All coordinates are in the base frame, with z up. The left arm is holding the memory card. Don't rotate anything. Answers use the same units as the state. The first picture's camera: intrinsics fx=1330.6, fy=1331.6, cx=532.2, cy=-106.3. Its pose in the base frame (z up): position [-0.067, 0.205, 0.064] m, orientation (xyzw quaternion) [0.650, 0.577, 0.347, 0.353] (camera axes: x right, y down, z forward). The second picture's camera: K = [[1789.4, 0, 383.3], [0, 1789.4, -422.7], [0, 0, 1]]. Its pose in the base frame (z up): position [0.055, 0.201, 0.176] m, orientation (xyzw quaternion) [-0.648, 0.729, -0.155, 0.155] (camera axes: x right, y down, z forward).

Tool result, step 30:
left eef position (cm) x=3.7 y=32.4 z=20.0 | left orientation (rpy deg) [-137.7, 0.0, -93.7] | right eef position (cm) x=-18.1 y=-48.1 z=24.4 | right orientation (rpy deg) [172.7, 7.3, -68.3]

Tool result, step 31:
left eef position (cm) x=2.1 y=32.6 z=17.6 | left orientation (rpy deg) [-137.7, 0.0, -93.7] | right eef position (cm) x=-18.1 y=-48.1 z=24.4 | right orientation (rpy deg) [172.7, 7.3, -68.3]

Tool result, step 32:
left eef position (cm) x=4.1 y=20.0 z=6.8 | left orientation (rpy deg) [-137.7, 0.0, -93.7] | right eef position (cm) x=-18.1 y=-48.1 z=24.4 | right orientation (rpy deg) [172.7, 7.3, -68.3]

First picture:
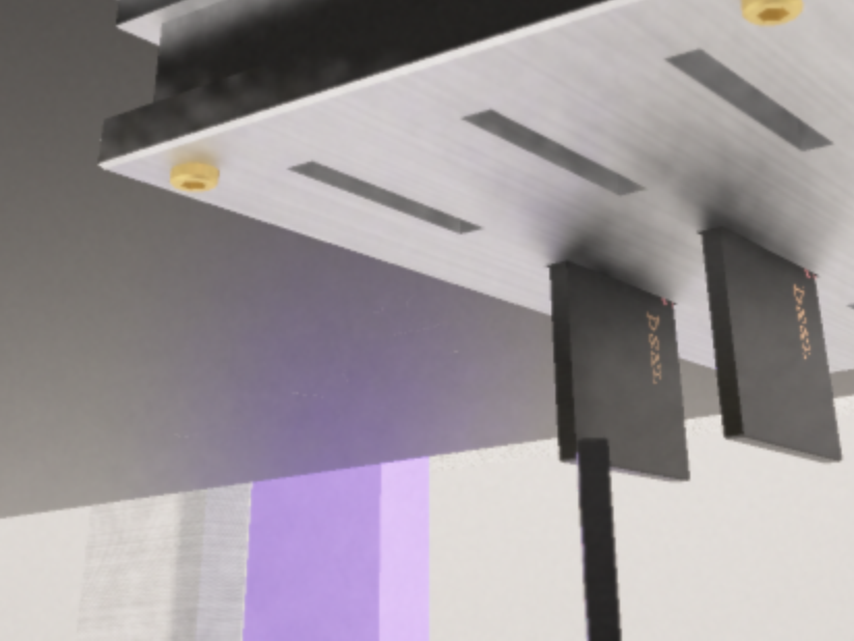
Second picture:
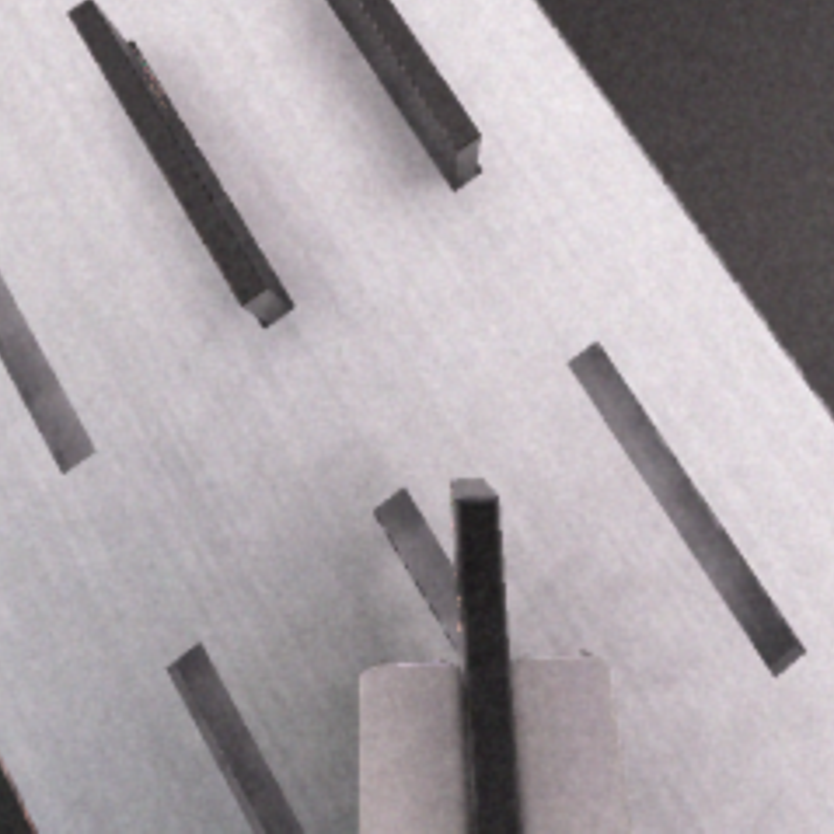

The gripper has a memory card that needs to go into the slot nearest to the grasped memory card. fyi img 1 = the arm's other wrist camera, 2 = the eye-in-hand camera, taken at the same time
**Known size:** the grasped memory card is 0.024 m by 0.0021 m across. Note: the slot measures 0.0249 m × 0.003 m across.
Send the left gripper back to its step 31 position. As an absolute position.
x=2.1 y=32.6 z=17.6

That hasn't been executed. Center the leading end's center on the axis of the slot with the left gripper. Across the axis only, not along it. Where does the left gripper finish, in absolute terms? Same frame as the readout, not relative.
x=4.1 y=19.9 z=6.8

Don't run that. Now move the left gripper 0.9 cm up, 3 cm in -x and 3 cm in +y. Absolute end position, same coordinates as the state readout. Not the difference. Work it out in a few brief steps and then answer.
Now at x=4.1 y=20.0 z=6.8
Move by x=-3.0 y=3.0 z=0.9
x: 4.1 - 3.0 = 1.1
y: 20.0 + 3.0 = 23.0
z: 6.8 + 0.9 = 7.7
Answer: x=1.1 y=23.0 z=7.7
